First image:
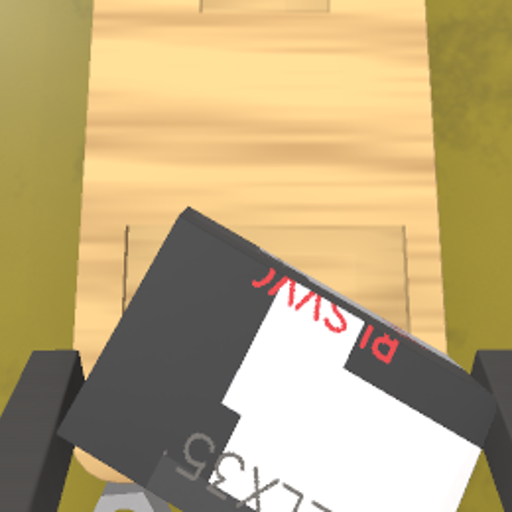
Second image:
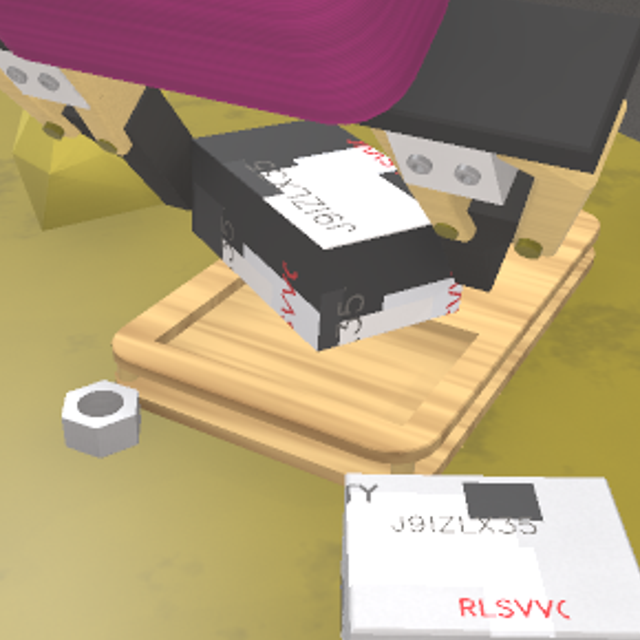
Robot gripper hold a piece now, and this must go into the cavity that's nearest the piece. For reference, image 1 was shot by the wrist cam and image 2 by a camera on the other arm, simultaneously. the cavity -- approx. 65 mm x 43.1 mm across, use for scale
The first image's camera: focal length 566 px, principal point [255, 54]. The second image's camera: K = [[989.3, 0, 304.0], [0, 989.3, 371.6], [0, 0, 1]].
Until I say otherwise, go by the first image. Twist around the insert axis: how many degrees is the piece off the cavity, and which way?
29°, clockwise
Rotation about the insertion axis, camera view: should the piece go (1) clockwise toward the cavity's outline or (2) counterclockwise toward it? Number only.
2
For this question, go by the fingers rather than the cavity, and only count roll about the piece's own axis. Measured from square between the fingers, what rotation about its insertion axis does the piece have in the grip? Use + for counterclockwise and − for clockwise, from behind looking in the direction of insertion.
-29°
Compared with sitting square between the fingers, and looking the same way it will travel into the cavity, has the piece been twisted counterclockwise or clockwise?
clockwise
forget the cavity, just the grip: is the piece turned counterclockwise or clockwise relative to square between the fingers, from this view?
clockwise
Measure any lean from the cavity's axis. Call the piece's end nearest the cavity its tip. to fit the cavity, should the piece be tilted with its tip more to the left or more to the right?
right
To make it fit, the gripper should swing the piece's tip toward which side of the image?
Right
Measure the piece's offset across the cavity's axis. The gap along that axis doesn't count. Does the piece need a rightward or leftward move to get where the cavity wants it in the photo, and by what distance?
Leftward, 0.7 mm
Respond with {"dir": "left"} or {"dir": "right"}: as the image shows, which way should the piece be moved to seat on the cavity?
{"dir": "left"}
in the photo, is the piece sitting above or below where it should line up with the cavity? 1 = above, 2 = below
2
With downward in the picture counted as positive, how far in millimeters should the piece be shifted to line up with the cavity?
-2.2 mm
